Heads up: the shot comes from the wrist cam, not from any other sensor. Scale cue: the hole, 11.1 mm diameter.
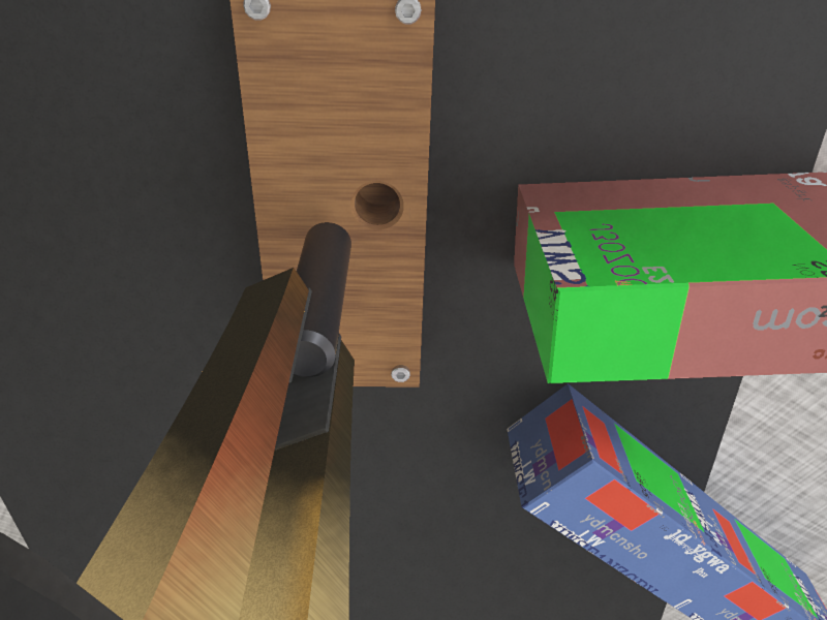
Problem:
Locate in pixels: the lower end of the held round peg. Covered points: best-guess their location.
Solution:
[328, 240]

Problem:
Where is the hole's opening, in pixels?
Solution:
[377, 205]

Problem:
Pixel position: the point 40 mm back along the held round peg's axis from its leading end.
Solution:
[307, 343]

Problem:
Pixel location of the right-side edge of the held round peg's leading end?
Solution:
[345, 243]

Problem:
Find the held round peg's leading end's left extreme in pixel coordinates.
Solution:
[311, 237]

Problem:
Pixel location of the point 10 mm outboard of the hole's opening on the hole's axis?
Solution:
[375, 224]

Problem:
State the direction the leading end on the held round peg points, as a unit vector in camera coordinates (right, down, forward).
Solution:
[-0.01, -0.56, 0.83]

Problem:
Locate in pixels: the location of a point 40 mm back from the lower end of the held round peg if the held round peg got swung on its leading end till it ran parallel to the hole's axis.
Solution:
[307, 341]

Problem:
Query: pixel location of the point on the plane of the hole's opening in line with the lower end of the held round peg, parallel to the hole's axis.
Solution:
[332, 223]

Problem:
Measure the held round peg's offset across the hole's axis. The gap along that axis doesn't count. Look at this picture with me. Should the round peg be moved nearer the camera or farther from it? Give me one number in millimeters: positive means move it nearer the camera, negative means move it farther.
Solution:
+6.7 mm

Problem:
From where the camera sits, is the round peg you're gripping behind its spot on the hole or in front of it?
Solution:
Behind

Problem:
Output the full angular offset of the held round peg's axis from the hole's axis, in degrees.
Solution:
0.7 deg

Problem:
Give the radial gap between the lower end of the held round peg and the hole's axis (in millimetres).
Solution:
12.1 mm
